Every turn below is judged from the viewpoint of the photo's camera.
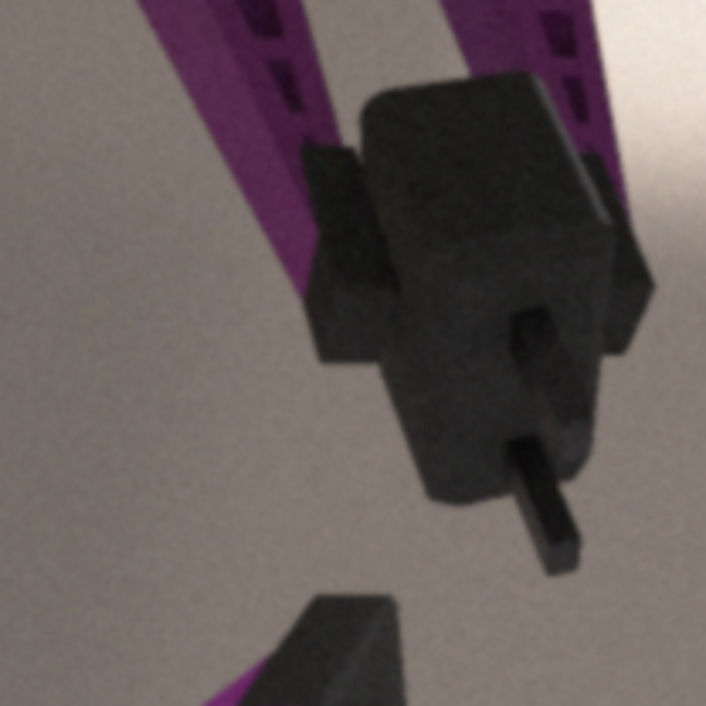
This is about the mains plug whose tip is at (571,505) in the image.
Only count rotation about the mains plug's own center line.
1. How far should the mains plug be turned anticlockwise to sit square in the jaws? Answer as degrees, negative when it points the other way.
-12
